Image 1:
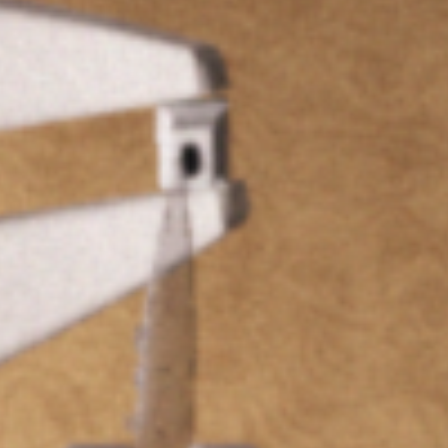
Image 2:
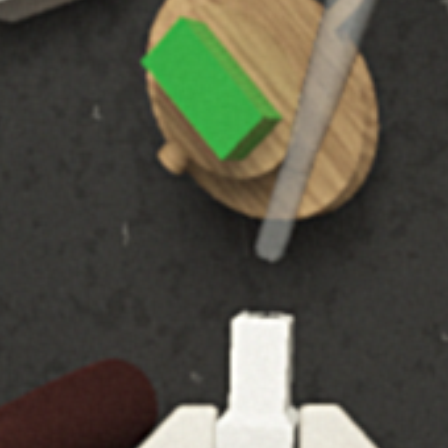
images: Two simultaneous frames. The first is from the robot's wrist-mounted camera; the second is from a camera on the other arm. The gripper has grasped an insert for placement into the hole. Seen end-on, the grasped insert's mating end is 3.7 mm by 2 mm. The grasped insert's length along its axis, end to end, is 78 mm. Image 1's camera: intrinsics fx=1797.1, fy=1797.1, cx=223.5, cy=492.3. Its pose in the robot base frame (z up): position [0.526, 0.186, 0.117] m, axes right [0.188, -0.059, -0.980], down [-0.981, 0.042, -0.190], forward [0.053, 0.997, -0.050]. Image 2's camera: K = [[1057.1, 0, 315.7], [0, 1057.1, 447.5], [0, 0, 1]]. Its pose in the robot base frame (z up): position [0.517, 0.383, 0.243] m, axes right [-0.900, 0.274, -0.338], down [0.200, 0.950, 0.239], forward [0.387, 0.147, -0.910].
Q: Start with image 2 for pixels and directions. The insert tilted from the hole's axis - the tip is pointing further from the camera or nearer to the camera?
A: further

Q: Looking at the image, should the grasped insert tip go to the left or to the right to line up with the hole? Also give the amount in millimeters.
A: left, 0.1 mm

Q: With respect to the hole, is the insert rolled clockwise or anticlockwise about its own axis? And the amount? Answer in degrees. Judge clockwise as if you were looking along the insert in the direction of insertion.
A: Unclear from this view: probably between 10° clockwise and 22° anticlockwise. A closer look or another angle would help.

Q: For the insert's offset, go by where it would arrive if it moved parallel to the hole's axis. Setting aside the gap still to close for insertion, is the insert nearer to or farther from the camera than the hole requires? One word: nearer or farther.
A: nearer

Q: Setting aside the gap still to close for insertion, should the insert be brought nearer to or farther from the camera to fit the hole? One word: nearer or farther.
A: farther

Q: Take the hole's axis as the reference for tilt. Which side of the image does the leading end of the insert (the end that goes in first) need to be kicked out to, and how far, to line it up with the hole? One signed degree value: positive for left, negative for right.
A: -16°

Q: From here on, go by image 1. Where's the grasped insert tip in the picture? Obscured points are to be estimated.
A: (178, 171)

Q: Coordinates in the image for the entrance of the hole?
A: (190, 160)

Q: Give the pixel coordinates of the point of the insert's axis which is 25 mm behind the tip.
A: (173, 276)

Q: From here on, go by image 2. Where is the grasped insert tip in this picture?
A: (266, 258)

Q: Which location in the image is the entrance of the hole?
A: (263, 316)

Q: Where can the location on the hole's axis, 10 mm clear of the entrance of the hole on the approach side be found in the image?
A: (266, 237)

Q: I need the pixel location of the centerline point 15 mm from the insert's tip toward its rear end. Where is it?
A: (305, 139)

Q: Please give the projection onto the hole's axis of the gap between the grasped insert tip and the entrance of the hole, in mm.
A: 7.6 mm

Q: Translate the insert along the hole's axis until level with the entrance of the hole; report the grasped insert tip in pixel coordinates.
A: (264, 318)

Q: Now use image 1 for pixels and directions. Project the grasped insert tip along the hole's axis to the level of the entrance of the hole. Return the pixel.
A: (181, 163)

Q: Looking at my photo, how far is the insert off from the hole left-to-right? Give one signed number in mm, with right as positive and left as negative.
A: -1.1 mm

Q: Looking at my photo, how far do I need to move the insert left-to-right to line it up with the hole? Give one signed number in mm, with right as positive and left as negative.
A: +1.1 mm
